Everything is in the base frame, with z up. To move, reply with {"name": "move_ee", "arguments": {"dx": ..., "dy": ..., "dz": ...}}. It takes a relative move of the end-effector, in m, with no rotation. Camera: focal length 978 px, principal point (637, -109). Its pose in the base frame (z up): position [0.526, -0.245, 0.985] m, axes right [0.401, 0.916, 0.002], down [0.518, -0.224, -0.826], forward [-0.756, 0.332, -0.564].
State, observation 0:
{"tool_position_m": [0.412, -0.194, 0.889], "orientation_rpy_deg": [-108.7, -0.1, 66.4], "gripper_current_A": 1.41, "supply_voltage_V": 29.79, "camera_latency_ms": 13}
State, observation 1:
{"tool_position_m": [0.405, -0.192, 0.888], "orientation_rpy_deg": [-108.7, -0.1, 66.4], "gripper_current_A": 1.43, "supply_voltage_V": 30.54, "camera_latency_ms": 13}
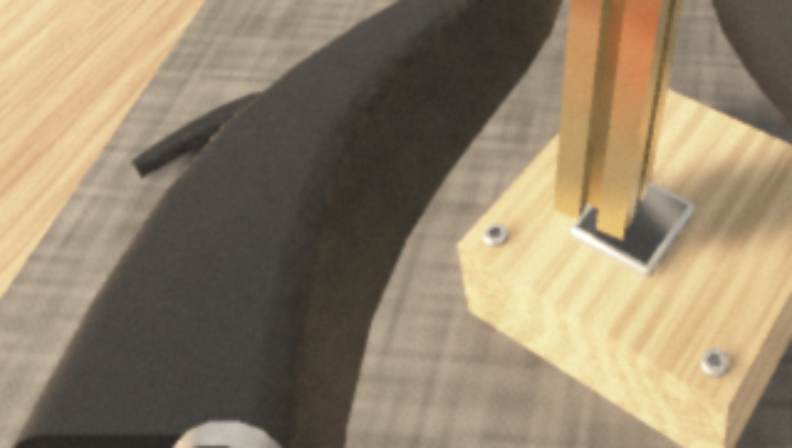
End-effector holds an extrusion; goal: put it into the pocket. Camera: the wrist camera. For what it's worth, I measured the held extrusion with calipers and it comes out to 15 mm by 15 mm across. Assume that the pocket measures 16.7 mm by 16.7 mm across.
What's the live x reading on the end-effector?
0.405

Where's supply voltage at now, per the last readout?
30.54 V

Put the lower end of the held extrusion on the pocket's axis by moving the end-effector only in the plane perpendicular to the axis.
{"name": "move_ee", "arguments": {"dx": 0.002, "dy": 0.006, "dz": 0.000}}

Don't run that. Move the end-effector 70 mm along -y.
{"name": "move_ee", "arguments": {"dx": 0.000, "dy": -0.070, "dz": 0.000}}

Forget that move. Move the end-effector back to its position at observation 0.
{"name": "move_ee", "arguments": {"dx": 0.007, "dy": -0.002, "dz": 0.001}}
